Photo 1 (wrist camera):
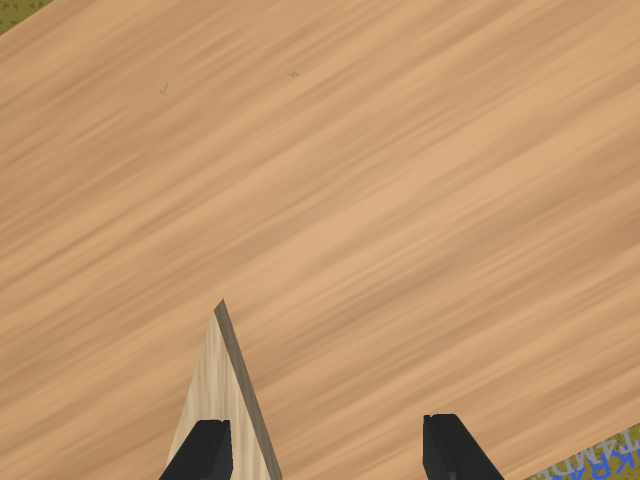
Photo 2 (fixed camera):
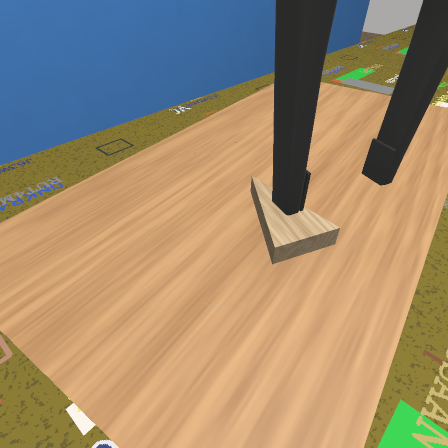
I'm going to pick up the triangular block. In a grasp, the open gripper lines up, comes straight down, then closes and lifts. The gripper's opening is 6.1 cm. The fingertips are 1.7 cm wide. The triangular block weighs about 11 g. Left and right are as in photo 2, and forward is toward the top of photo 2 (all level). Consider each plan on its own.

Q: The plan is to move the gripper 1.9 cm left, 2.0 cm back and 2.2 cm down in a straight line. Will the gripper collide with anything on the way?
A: Yes.

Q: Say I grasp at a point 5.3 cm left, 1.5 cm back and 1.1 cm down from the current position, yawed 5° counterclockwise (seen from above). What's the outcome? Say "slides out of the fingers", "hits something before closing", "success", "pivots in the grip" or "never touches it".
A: success

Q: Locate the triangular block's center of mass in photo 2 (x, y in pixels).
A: (285, 221)

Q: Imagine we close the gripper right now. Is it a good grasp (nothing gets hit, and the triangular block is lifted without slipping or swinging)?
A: No

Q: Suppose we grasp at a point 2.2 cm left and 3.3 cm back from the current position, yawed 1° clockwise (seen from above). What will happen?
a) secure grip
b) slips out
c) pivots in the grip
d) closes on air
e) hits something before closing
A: d

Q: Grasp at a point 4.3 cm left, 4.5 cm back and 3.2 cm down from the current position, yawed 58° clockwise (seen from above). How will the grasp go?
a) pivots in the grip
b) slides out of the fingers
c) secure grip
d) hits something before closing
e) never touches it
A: d

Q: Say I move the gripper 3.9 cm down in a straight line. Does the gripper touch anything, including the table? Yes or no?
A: Yes

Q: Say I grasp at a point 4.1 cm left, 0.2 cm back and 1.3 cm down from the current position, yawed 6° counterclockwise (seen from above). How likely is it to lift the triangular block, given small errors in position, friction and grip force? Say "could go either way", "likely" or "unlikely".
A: likely
